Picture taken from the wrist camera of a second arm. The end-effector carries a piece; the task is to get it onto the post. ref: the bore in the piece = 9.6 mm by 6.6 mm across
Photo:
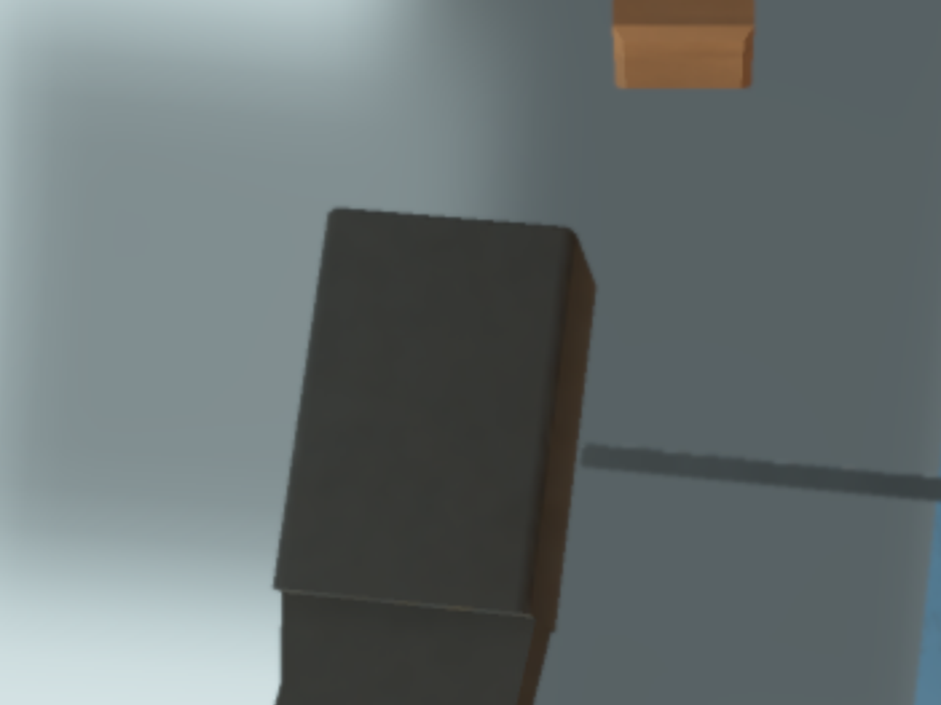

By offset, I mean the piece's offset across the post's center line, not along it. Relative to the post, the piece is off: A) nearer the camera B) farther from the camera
B
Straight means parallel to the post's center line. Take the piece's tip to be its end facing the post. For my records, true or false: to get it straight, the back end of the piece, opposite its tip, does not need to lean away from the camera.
True
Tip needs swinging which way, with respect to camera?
Away from the camera.
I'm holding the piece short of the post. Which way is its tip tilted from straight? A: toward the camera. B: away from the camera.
A
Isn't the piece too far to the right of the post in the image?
No
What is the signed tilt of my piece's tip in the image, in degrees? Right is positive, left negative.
5°
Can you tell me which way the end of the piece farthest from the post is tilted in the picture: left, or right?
Left
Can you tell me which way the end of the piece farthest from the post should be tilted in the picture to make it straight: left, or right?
Right
